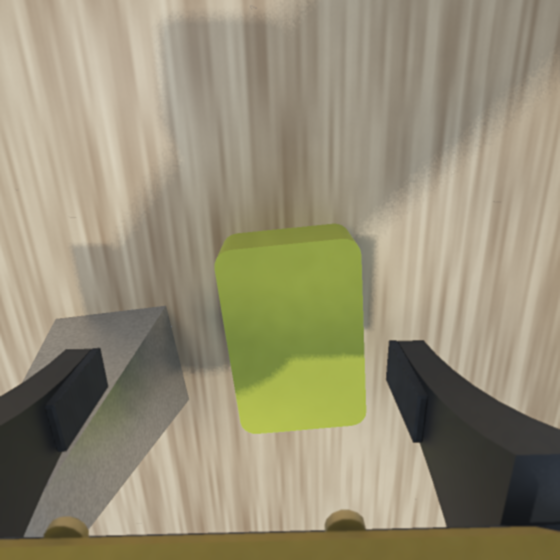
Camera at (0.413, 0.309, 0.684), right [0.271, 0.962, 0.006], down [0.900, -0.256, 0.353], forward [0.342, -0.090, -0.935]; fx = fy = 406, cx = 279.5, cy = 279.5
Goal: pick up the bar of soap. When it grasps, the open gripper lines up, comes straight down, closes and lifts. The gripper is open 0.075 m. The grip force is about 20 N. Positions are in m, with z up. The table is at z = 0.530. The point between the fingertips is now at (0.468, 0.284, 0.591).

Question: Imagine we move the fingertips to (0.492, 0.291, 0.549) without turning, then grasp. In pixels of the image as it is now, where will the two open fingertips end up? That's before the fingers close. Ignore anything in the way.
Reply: (191, 357) and (388, 352)

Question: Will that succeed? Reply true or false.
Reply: true
